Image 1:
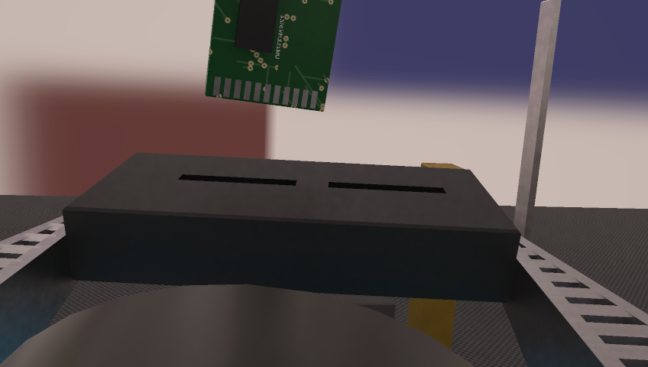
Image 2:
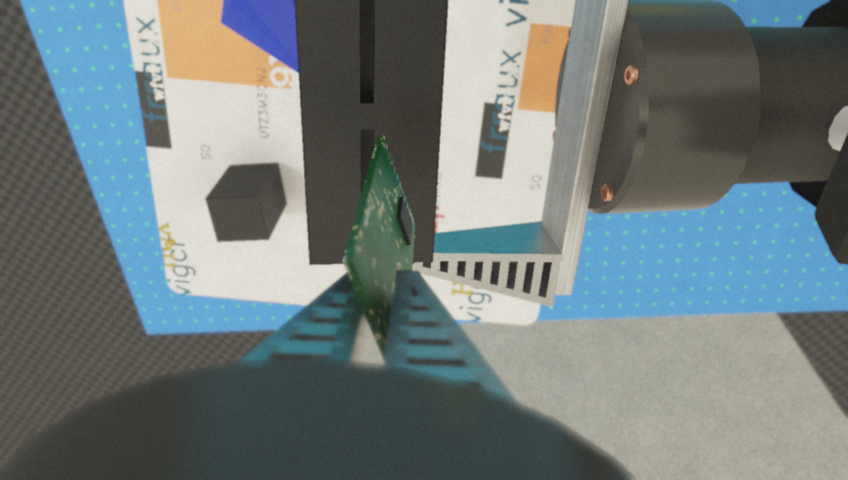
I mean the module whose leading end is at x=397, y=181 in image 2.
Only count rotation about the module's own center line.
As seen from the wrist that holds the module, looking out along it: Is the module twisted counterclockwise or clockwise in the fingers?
Counterclockwise
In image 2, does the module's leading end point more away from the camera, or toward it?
Away
